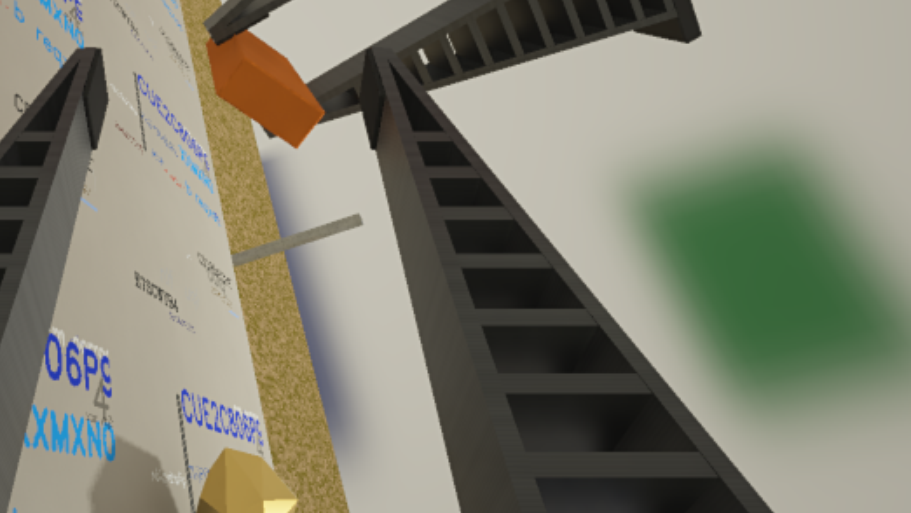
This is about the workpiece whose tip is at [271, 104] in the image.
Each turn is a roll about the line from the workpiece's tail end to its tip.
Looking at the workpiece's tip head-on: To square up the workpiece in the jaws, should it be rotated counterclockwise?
No
